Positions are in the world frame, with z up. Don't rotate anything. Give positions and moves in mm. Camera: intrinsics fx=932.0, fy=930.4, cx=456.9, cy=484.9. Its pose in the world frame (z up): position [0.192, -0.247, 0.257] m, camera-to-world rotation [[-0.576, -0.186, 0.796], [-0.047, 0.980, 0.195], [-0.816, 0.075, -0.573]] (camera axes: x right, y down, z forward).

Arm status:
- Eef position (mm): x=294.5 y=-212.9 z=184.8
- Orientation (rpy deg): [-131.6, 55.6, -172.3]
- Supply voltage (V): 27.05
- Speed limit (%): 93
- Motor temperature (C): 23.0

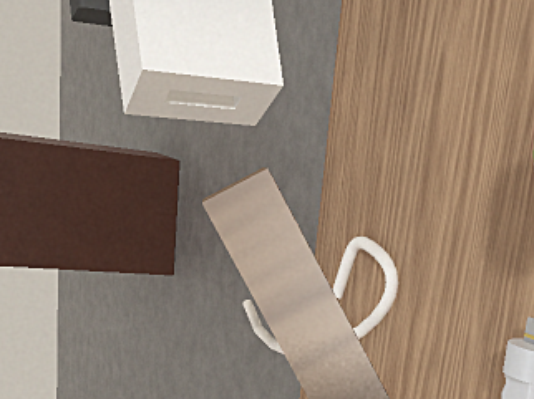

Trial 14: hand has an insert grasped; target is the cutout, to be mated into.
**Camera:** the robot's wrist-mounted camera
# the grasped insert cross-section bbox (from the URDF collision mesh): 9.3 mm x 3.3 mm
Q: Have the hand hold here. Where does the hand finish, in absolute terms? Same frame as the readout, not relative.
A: x=294.5 y=-212.9 z=184.8
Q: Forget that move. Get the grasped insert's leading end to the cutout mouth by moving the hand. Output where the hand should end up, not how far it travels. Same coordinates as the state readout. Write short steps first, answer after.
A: Now at x=294.5 y=-212.9 z=184.8
Move by x=11.9 y=-11.8 z=-0.4
x: 294.5 + 11.9 = 306.4
y: -212.9 - 11.8 = -224.7
z: 184.8 - 0.4 = 184.4
So: x=306.4 y=-224.7 z=184.4
